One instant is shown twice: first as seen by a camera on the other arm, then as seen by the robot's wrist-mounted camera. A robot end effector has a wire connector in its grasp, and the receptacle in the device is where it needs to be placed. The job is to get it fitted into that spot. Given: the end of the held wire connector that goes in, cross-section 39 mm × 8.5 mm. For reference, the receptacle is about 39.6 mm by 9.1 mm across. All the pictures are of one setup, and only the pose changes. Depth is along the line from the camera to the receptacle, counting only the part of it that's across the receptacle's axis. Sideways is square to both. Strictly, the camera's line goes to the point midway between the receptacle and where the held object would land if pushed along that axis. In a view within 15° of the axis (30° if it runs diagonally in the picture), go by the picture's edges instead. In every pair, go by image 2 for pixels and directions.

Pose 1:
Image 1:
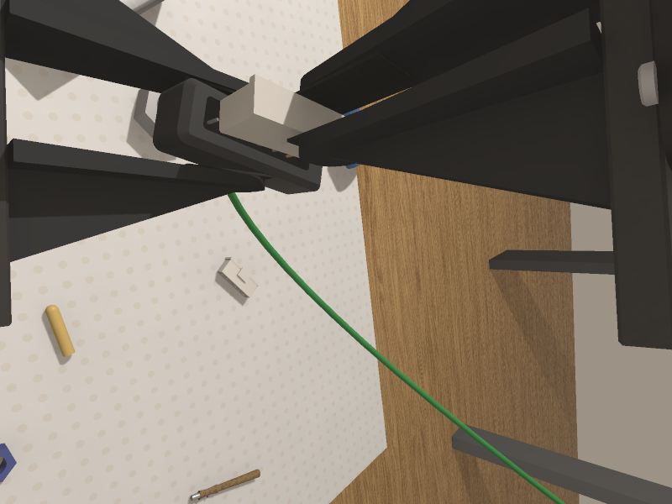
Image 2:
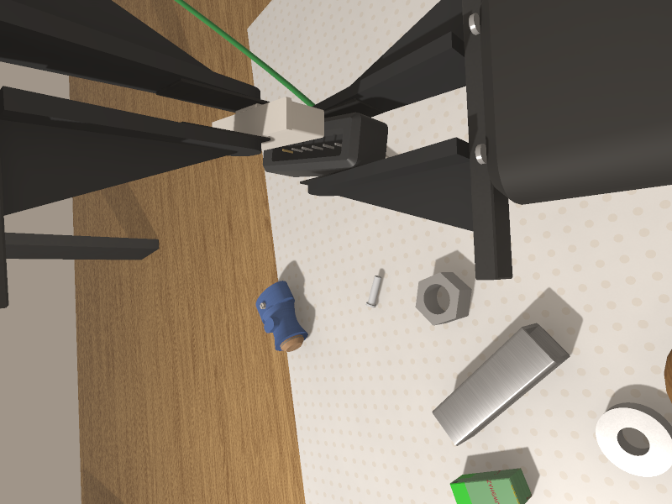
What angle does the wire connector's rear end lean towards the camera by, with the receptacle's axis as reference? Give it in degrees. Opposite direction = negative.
4

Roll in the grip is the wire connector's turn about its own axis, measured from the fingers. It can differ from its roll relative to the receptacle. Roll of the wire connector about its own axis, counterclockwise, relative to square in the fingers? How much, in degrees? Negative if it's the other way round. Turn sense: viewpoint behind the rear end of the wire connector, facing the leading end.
0

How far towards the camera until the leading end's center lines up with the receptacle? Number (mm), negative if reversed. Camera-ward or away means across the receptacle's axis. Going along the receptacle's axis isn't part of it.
-0.8

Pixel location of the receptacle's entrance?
(304, 146)

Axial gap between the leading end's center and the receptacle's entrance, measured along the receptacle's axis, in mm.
9.9 mm

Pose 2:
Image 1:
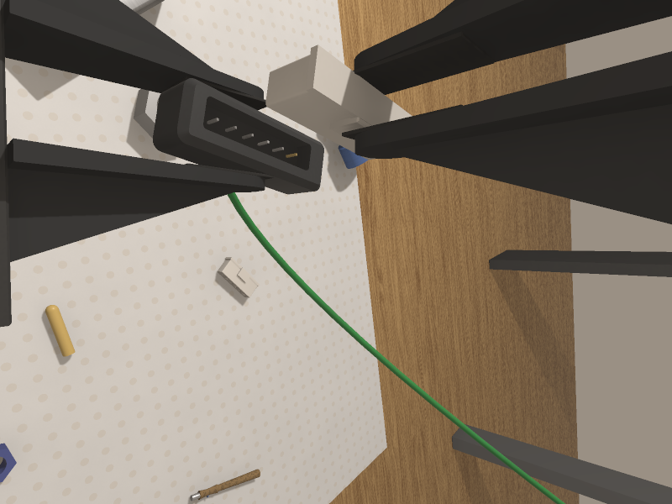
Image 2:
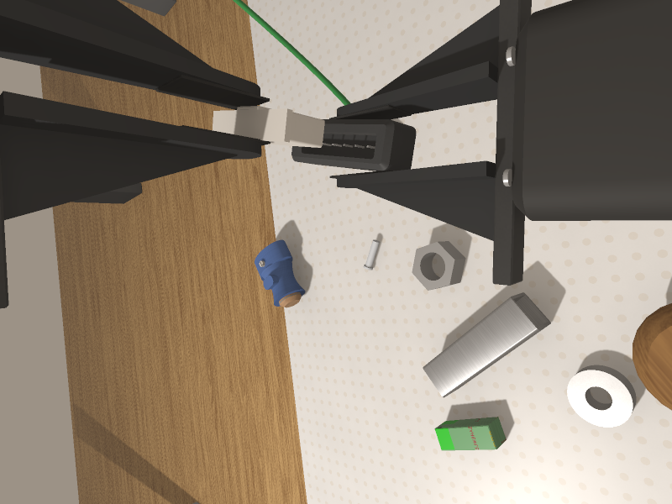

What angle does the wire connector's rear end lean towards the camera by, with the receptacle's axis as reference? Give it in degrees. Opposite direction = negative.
0

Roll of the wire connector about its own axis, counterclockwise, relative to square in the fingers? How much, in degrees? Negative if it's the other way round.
-10

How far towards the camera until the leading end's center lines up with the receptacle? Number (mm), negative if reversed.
-0.1

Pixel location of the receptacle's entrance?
(335, 144)

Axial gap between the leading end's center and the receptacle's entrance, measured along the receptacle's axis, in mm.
25.5 mm

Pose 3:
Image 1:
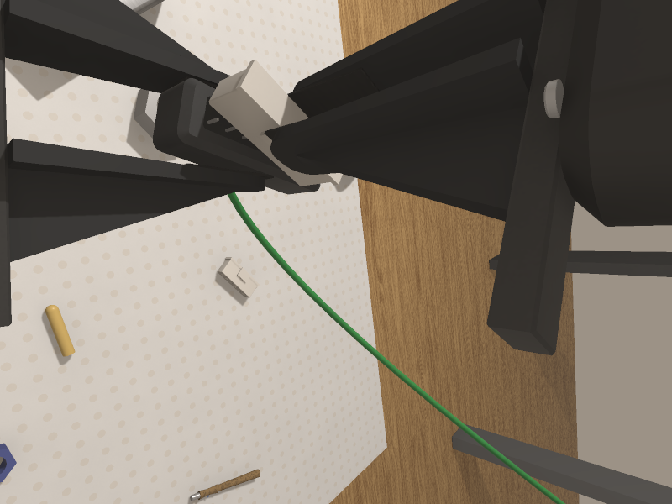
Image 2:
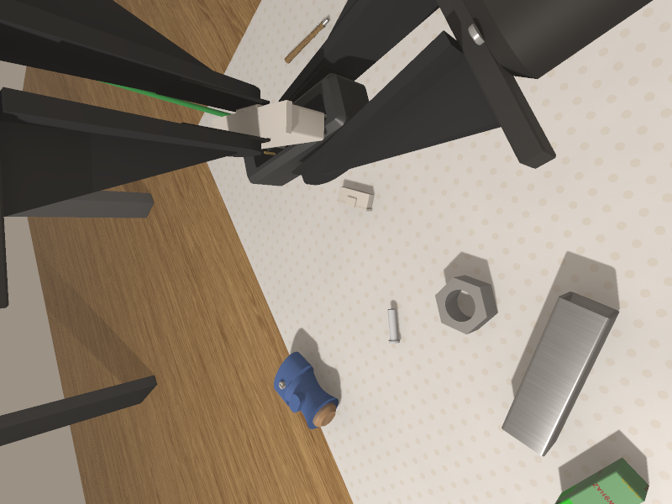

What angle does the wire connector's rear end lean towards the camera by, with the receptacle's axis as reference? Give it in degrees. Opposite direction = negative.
0

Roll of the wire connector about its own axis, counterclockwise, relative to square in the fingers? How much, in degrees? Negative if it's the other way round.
-3

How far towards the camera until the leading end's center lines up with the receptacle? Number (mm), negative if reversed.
0.3

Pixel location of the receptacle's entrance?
(285, 133)

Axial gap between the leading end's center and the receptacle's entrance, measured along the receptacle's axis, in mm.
0.1 mm

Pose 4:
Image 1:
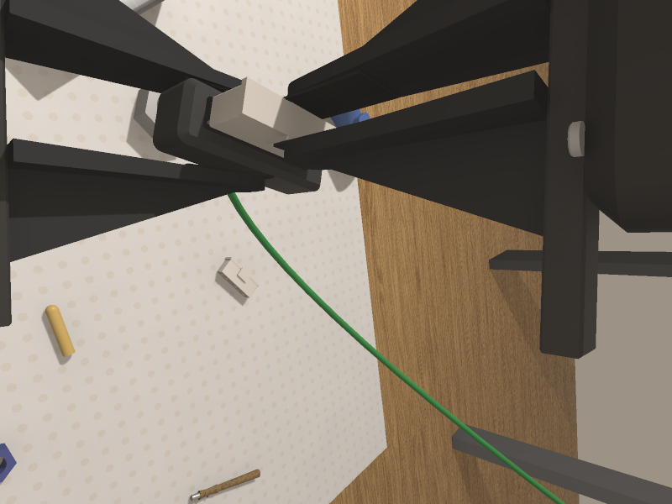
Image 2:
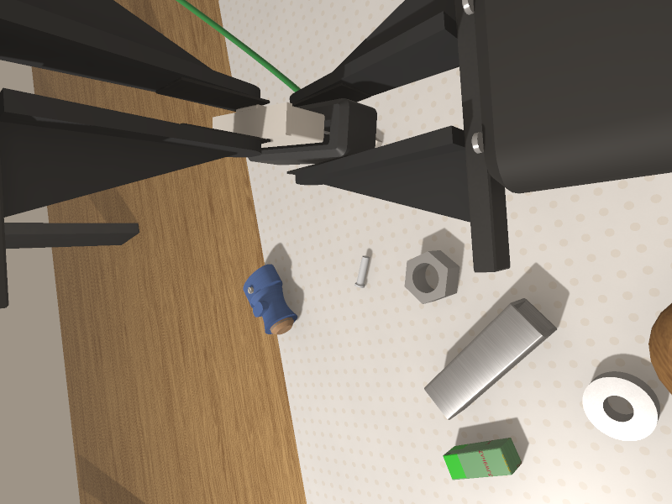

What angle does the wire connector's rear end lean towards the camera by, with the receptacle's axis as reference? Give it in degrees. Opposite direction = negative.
0

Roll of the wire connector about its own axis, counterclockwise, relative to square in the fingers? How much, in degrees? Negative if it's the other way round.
-5

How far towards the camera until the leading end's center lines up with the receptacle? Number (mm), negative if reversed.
0.2

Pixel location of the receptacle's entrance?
(289, 134)

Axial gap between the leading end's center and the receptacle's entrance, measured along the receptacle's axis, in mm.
1.9 mm

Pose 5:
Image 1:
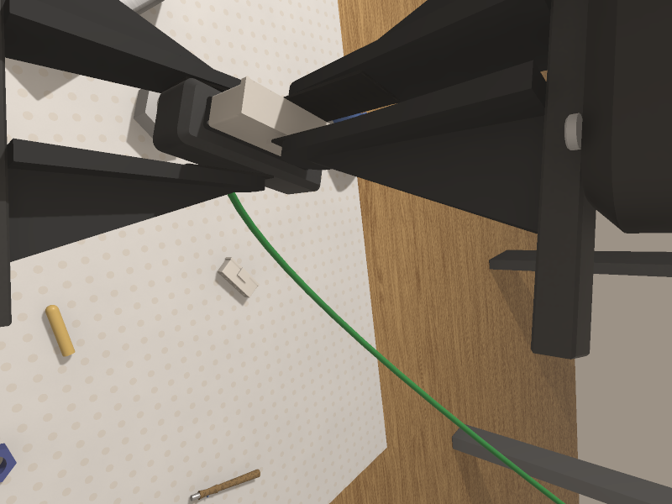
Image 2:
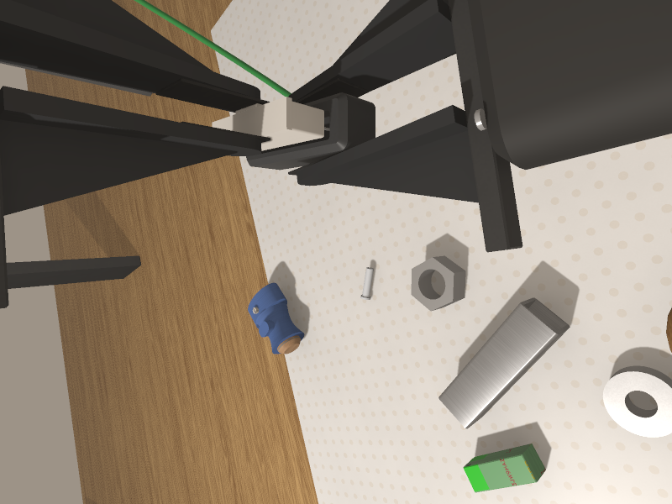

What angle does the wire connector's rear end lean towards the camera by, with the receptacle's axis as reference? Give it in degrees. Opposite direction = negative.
0

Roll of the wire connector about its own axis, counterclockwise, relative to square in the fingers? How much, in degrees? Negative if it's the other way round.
0

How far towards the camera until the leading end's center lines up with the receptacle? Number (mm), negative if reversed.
0.0

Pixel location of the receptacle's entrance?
(289, 134)

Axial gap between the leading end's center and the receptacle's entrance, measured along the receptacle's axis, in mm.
1.8 mm
